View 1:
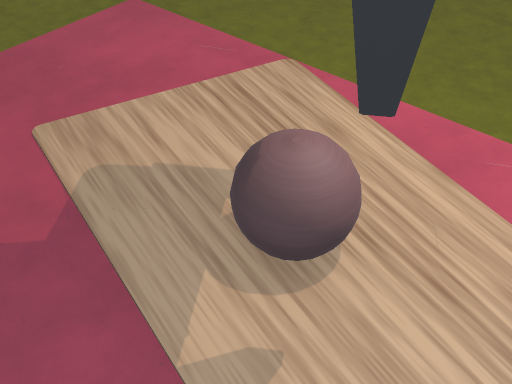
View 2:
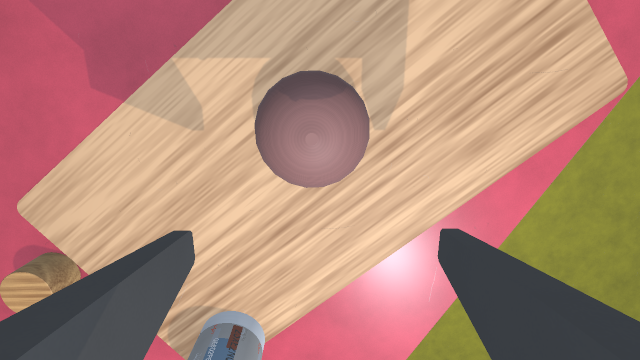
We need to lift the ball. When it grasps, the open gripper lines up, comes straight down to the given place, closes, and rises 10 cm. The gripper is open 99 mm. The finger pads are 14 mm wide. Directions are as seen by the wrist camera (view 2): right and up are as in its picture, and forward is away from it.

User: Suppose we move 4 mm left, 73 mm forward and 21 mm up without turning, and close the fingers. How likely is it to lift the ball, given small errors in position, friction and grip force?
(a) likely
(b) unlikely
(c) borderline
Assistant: b
